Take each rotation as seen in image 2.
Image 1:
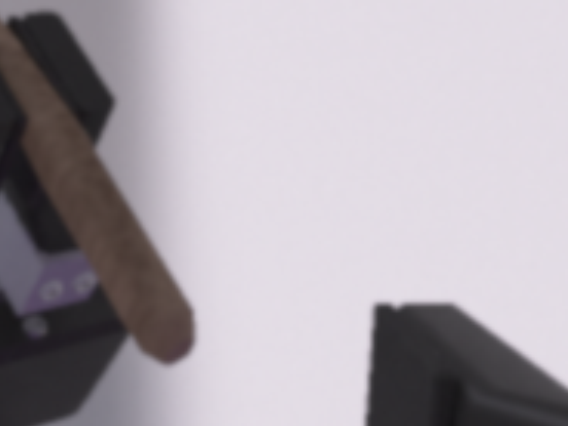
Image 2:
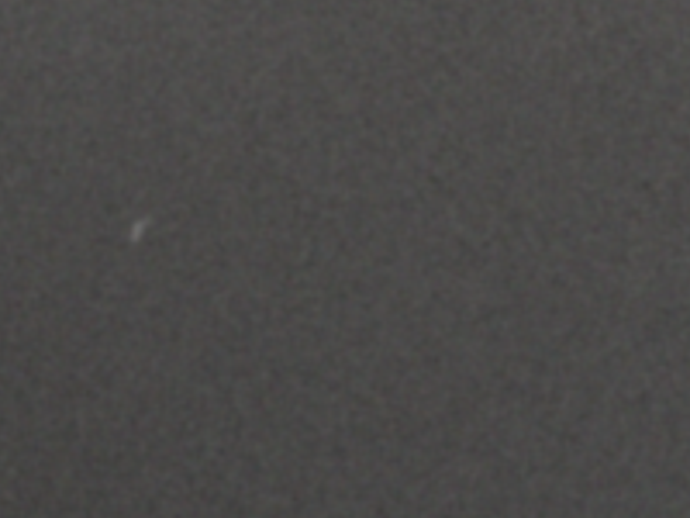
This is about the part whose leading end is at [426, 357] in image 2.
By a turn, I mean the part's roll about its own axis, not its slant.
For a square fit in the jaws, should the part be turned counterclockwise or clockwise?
counterclockwise
